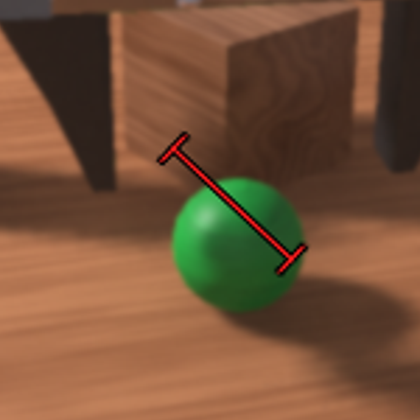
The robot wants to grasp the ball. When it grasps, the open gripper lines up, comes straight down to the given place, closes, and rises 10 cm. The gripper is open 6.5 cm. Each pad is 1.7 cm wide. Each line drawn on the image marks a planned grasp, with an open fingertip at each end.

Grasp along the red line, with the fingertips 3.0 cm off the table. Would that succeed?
No
